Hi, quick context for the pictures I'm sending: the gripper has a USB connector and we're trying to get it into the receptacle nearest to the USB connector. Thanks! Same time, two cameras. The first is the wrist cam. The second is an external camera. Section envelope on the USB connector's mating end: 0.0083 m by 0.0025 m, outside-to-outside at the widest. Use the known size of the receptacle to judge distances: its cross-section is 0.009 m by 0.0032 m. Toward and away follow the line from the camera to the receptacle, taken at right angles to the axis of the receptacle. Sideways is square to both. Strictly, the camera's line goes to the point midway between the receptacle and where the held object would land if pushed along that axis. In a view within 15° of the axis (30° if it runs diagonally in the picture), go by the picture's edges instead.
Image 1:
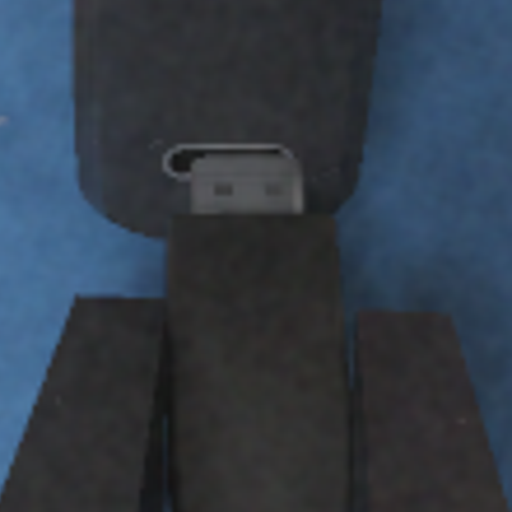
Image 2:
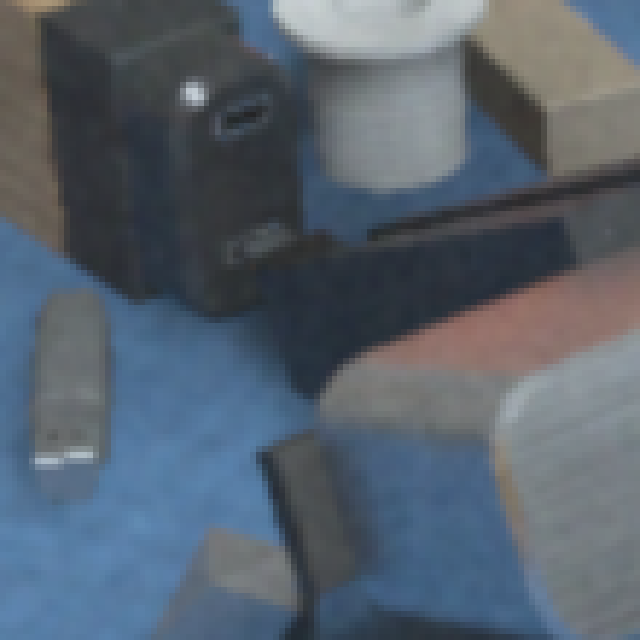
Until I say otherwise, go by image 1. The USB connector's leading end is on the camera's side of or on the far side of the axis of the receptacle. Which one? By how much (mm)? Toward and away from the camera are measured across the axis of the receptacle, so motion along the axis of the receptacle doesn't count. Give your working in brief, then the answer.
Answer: Image 1: tip at [246, 164], receptacle at [228, 161]
Image 2: tip at [263, 243], receptacle at [255, 245]
Let g be the gap along the axis, d the offset away from image 1's camera, and s the offset to the right in image 1
s ≈ 1.3 mm
In image 1 it looks 0.3 mm out along the axis: 0.77 g + 0.63 d = 0.3
In image 2 it looks -0.8 mm across the axis (down is positive): 0.65 d - 0.76 s = -0.8
Solving: g = 0.2 mm, d = 0.3 mm
Answer: Far side, 0.3 mm
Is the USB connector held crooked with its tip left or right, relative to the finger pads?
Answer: Left
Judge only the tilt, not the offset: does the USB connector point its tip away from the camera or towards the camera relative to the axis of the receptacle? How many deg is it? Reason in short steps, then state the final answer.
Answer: If it were straight, the USB connector would be seen about 51° from end-on
It's seen about 51° from end-on
Its tail end leans 51 - 51 = 0°
Answer: 0°
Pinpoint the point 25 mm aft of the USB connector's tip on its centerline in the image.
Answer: [259, 461]
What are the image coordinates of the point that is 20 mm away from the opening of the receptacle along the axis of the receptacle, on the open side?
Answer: [240, 392]
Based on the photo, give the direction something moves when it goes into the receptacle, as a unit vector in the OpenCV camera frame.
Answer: [0.00, -0.70, 0.71]
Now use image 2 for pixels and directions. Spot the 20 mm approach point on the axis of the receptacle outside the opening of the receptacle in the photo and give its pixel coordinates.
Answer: [335, 295]
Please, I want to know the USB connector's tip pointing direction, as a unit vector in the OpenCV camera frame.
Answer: [-0.64, -0.40, 0.66]
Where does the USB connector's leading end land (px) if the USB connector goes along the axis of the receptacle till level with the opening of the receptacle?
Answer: [262, 243]
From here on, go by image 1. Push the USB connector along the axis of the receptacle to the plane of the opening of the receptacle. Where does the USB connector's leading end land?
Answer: [246, 162]
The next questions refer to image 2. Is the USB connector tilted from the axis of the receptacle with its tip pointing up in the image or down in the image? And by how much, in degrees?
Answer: 0°
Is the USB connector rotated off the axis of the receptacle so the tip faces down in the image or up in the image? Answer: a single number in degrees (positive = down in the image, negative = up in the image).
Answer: 0
